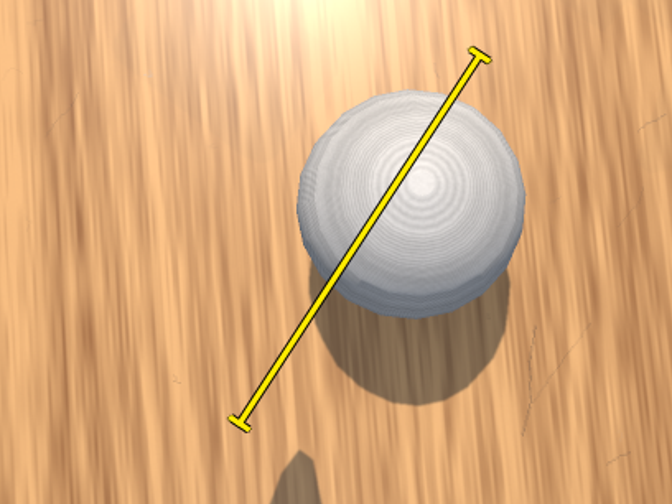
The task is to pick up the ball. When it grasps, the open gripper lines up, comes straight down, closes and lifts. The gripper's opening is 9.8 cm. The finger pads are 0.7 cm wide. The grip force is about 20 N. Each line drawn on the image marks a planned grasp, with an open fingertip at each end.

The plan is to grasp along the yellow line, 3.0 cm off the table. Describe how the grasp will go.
It's held firmly, and lifts cleanly.
